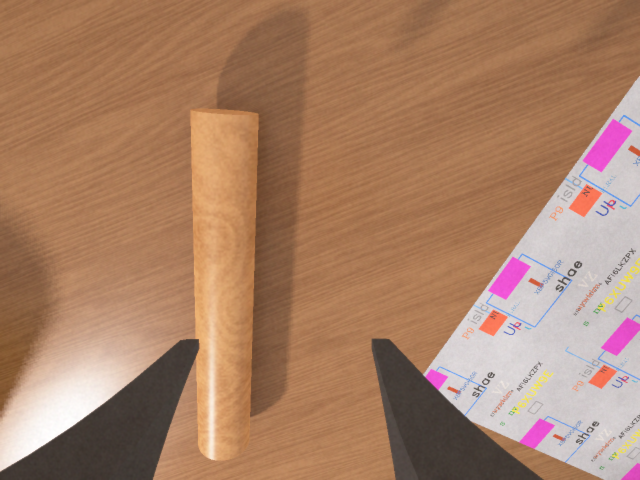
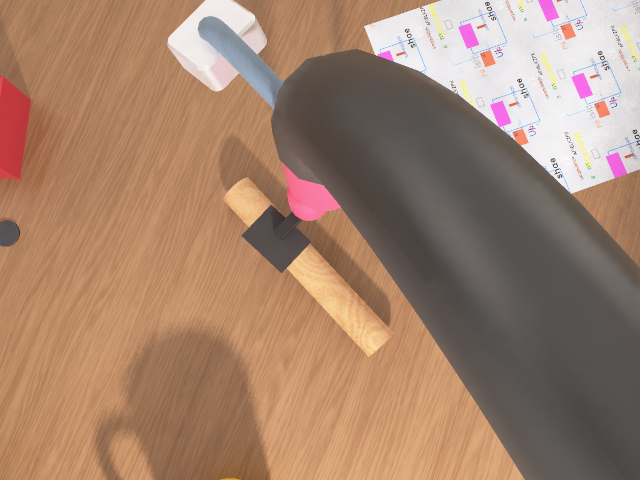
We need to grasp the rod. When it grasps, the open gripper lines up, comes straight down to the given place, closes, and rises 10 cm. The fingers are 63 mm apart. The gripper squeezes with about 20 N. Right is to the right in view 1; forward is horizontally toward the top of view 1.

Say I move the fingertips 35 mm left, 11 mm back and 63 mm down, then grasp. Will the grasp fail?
No.

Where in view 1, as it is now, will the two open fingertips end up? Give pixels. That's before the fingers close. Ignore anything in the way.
[163, 292] and [286, 292]

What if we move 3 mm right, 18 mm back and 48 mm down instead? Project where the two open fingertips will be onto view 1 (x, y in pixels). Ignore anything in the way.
[234, 319] and [363, 318]

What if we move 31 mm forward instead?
[190, 264] and [375, 264]
